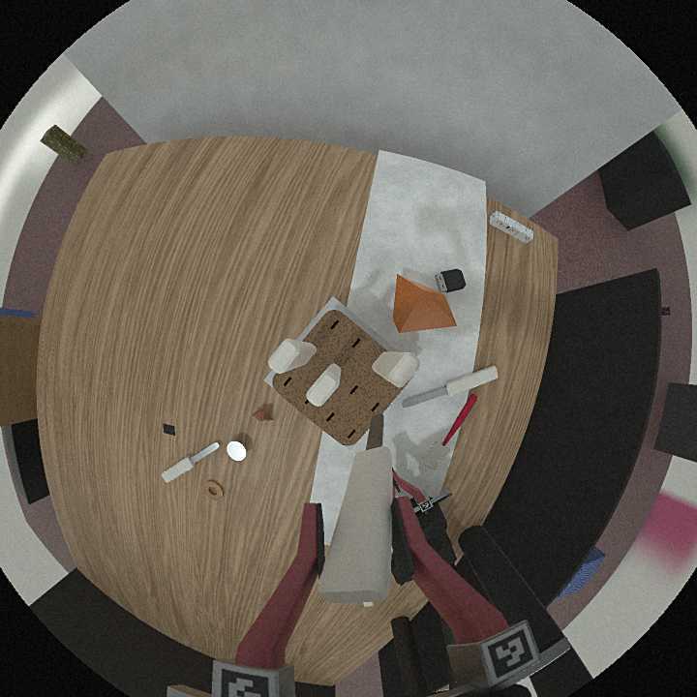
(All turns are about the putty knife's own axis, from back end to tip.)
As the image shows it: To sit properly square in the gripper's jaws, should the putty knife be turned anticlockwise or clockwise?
clockwise
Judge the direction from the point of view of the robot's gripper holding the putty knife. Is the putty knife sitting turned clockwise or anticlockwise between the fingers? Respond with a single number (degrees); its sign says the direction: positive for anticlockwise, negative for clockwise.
19
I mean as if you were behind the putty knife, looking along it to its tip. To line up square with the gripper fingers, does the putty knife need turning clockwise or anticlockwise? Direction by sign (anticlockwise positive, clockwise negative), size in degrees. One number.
-19
